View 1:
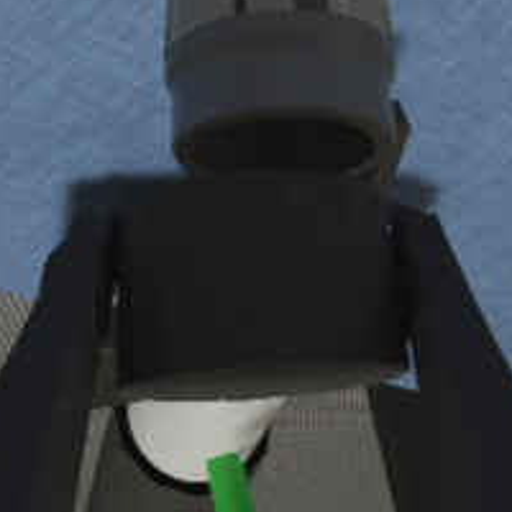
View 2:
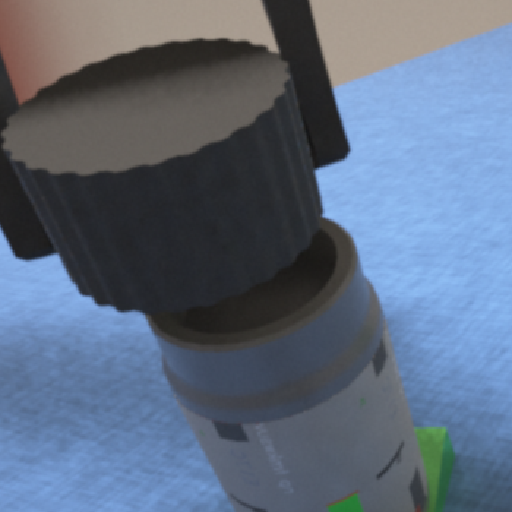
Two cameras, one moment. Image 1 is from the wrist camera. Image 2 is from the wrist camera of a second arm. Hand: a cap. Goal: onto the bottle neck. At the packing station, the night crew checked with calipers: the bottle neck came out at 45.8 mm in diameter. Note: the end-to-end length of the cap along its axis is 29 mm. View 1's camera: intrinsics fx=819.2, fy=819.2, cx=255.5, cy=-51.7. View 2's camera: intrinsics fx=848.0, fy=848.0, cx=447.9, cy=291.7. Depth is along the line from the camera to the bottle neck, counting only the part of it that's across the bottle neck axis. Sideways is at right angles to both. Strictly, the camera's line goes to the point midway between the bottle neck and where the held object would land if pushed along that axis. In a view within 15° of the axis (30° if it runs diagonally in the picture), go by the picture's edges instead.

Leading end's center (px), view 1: (252, 213)
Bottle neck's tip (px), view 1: (284, 153)
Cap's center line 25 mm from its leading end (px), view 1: (262, 356)
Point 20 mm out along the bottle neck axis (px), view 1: (289, 255)
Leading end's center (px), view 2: (198, 230)
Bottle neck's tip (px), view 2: (249, 271)
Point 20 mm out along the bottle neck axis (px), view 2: (219, 193)
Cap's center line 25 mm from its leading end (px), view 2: (157, 119)
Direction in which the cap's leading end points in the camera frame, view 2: [0.11, 0.77, 0.63]
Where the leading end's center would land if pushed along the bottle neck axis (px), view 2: (217, 276)
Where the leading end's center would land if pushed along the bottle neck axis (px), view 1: (251, 151)
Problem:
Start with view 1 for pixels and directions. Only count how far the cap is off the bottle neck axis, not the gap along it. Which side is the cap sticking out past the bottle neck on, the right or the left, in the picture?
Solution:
left
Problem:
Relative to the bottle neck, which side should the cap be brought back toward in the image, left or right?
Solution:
Right
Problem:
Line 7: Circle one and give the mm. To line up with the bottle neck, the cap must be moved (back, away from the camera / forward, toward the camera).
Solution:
Back, away from the camera, 1.7 mm
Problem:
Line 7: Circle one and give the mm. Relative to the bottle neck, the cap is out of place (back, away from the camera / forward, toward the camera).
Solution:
Forward, toward the camera, 1.7 mm
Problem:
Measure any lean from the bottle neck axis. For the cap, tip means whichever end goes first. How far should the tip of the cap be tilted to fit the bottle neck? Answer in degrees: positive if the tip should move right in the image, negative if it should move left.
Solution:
+2°
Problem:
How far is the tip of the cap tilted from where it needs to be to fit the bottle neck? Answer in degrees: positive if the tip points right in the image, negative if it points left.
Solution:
-2°
